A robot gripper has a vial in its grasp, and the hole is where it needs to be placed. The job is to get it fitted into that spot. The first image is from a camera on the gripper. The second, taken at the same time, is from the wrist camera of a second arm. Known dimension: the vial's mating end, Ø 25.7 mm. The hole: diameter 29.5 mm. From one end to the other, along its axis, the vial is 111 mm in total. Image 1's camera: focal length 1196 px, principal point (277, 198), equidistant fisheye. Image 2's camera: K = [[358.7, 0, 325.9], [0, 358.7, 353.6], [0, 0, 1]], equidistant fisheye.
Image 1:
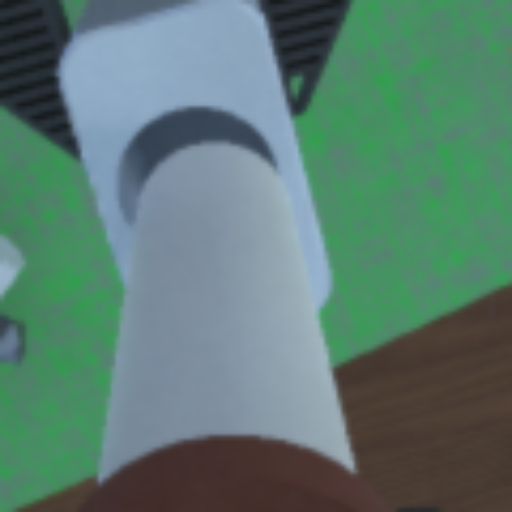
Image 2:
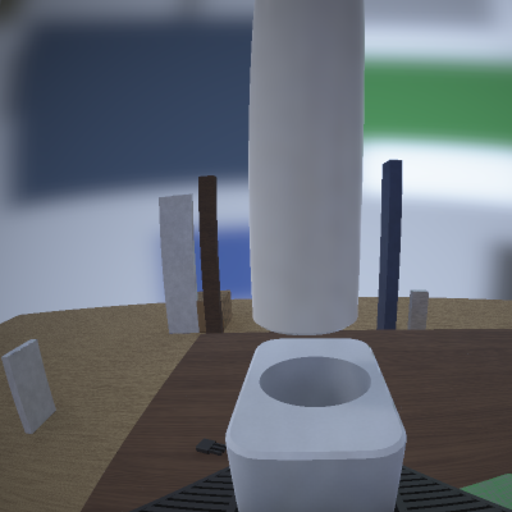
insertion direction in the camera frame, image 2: [-0.01, 0.92, 0.38]
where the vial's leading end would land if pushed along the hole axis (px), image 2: (305, 377)
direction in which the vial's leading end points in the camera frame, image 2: [-0.02, 0.91, 0.41]
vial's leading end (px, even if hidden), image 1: (214, 215)
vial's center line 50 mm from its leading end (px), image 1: (219, 337)
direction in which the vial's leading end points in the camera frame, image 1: [-0.06, -0.30, 0.95]
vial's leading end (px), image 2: (305, 318)
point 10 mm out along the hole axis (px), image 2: (315, 342)
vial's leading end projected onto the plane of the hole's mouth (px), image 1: (212, 184)
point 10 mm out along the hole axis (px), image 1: (198, 204)
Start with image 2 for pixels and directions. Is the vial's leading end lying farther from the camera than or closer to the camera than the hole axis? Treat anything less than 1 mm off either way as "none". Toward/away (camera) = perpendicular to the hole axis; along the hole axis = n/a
none
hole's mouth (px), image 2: (315, 378)
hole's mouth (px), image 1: (198, 185)
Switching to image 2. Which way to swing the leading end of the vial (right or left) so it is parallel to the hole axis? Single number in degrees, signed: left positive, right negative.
0
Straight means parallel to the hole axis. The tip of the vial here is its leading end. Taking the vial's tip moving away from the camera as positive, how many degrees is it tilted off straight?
2°
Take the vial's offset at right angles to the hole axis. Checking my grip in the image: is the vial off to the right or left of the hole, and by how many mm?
Left, 2.5 mm
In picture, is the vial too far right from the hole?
No
